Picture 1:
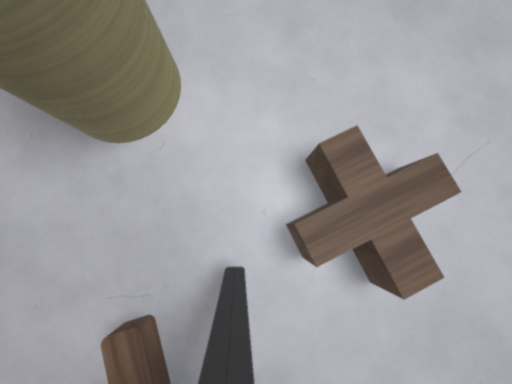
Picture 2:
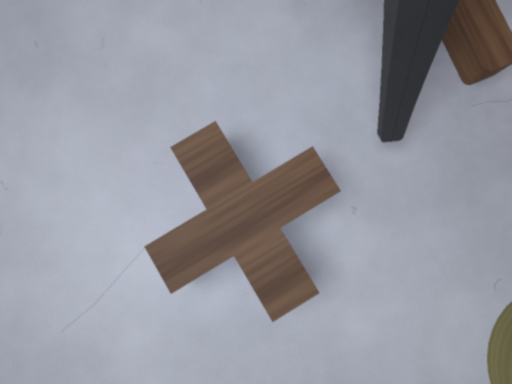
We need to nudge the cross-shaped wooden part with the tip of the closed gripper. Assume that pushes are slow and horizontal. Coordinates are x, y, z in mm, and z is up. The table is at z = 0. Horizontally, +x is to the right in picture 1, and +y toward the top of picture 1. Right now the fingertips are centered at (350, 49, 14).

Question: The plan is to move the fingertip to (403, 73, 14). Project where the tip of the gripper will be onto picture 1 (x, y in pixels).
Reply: (328, 226)

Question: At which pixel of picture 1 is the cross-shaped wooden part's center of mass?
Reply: (364, 209)

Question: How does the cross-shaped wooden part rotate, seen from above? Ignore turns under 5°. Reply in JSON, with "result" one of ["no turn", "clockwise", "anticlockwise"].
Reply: {"result": "no turn"}
